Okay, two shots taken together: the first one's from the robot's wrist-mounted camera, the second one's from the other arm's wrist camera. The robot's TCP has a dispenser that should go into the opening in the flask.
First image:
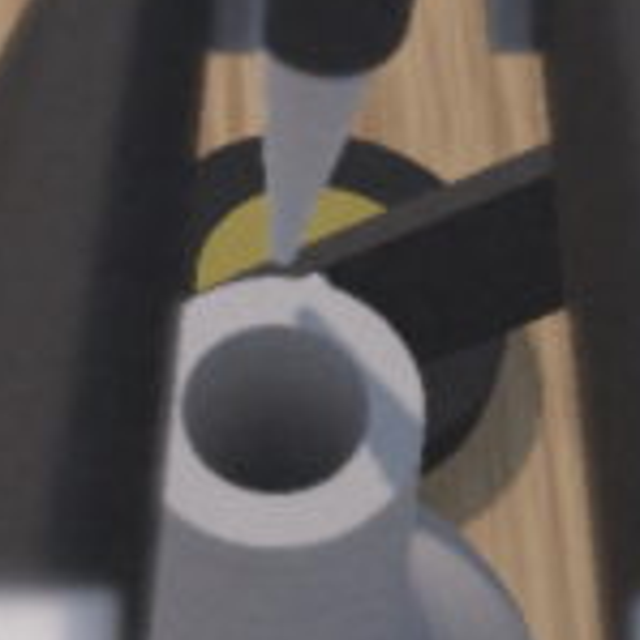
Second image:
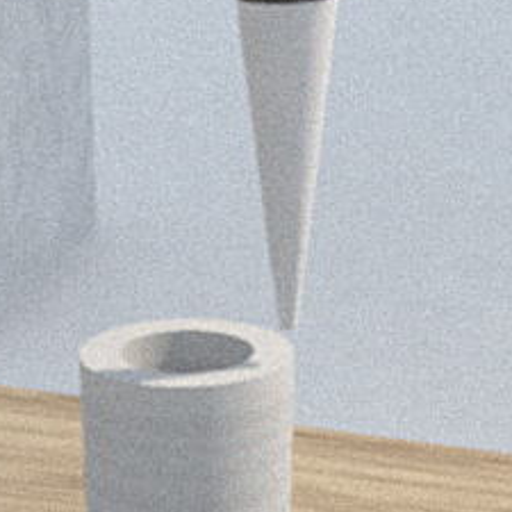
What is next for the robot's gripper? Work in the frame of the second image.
Swing the dispenser's rear end 4.5 deg to the far side, pivoting on its tip. Move the dispenser 8.1 mm left and 3.0 mm to the far side. Then guide it straight in.

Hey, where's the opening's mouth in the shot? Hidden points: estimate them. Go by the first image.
[275, 408]

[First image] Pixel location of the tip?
[281, 254]

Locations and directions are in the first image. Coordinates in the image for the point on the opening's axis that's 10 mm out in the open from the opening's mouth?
[277, 323]

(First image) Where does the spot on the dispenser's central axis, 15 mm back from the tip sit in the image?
[307, 117]

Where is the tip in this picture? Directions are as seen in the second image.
[287, 326]

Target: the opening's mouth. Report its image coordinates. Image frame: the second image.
[186, 350]

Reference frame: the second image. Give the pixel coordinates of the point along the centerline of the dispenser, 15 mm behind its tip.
[287, 132]

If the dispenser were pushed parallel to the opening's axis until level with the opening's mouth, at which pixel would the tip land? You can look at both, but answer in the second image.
[287, 362]

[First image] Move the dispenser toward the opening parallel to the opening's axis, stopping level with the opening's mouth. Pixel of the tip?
[281, 279]
